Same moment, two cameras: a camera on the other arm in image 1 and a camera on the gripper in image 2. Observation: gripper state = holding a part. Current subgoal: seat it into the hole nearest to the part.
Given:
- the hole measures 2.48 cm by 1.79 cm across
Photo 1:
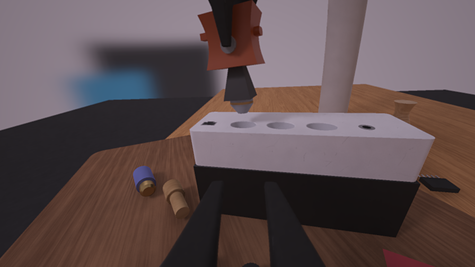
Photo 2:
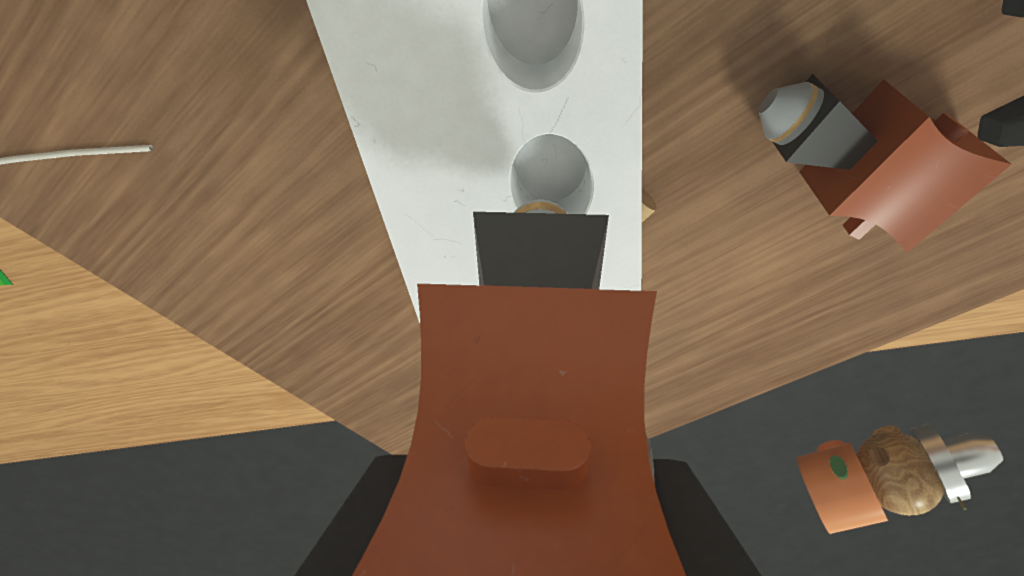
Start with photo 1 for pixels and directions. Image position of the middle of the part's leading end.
(242, 112)
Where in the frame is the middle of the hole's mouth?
(243, 124)
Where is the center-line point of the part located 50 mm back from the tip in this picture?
(236, 54)
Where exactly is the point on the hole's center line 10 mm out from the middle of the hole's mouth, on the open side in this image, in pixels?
(242, 114)
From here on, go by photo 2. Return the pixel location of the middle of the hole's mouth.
(551, 187)
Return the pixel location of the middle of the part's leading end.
(541, 217)
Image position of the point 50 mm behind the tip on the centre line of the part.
(531, 434)
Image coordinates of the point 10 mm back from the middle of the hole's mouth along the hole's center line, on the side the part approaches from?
(552, 212)
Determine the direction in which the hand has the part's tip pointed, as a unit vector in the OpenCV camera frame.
[0.06, -0.72, 0.69]
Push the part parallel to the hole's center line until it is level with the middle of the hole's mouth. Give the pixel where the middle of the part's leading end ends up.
(540, 190)
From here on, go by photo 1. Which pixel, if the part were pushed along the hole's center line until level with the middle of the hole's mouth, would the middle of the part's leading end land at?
(243, 123)
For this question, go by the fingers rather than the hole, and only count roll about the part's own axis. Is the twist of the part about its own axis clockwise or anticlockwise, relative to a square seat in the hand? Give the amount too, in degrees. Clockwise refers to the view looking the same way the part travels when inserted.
Anticlockwise, 0.1 deg
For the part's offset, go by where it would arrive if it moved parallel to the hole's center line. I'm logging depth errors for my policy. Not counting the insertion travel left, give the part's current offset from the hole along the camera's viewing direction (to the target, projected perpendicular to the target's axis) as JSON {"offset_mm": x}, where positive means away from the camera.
{"offset_mm": 2.4}
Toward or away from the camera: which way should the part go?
Toward the camera
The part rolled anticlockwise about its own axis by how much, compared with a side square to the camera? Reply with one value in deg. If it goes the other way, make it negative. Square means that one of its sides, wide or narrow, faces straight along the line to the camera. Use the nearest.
-19.3
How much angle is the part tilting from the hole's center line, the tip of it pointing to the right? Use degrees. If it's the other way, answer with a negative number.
4.0
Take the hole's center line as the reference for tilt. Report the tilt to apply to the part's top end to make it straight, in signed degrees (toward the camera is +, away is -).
+3.6°
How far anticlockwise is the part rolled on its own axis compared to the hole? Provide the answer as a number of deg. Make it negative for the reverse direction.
-7.3
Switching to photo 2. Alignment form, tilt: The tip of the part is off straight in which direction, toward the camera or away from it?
The tip is off straight by 4.8° toward the camera.
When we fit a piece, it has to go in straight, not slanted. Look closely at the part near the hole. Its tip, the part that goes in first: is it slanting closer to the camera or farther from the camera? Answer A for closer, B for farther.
A
